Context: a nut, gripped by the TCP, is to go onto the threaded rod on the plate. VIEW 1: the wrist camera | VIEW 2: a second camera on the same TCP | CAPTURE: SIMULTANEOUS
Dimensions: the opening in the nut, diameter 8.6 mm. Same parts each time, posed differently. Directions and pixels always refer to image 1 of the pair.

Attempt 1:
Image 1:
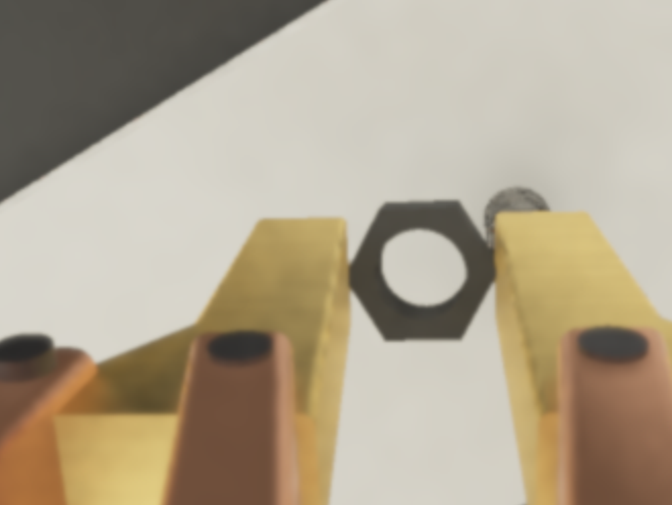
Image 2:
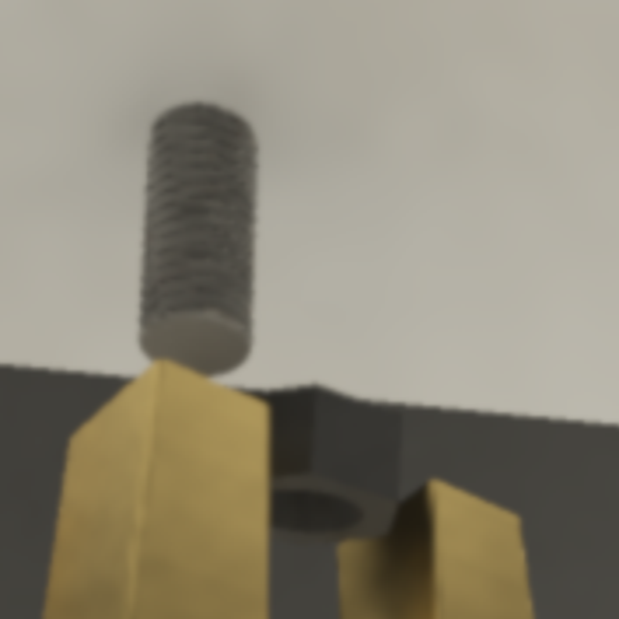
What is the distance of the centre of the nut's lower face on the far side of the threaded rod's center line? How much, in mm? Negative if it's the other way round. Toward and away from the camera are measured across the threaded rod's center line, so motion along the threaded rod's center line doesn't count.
-2.1

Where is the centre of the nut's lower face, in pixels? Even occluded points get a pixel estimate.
x=424, y=263

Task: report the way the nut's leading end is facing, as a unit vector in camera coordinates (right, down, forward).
[0.17, -0.13, 0.98]

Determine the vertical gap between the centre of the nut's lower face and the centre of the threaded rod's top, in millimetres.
1.3 mm

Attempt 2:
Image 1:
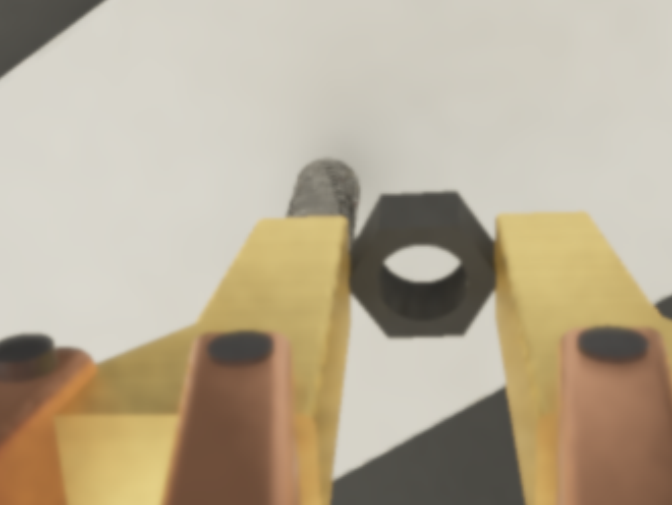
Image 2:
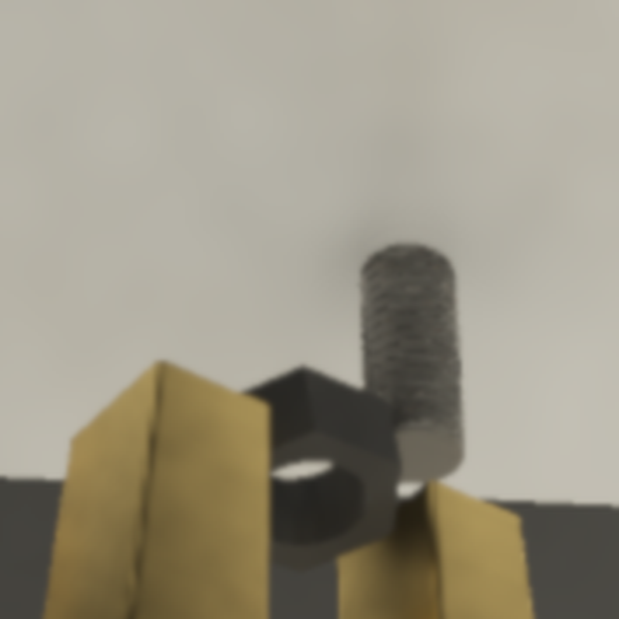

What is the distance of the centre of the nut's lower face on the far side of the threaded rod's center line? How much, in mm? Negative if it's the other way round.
-2.0

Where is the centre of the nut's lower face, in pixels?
x=422, y=245

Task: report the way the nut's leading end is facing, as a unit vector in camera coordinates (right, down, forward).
[0.08, -0.51, 0.85]

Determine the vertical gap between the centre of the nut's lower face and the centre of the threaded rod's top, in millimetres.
2.4 mm

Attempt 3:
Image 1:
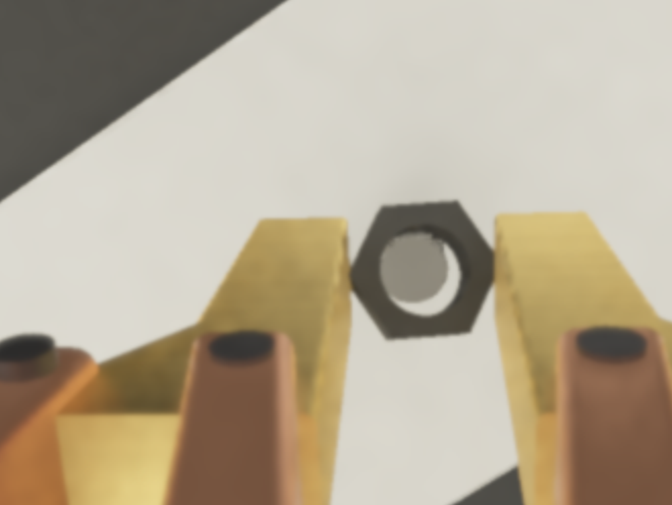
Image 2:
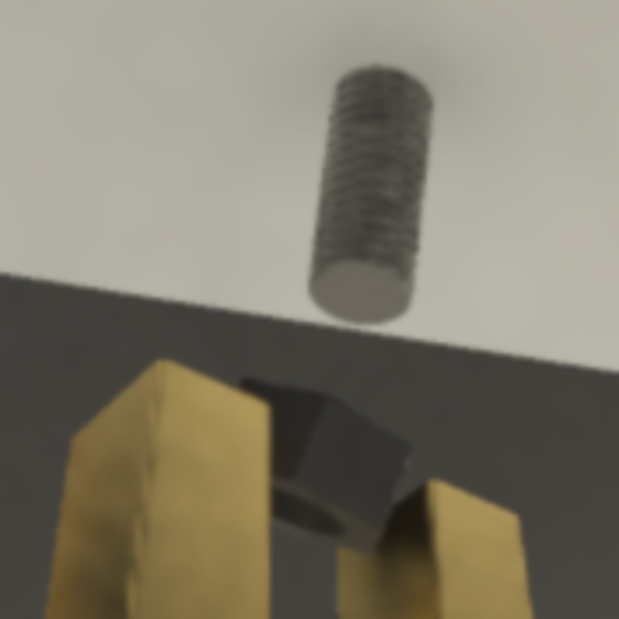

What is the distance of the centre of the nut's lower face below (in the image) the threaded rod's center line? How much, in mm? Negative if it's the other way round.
-2.1

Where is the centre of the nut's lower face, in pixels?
x=416, y=274

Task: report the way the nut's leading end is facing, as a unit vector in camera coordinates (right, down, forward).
[-0.03, 0.14, 0.99]

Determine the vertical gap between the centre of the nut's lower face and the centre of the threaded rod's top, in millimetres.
10.0 mm
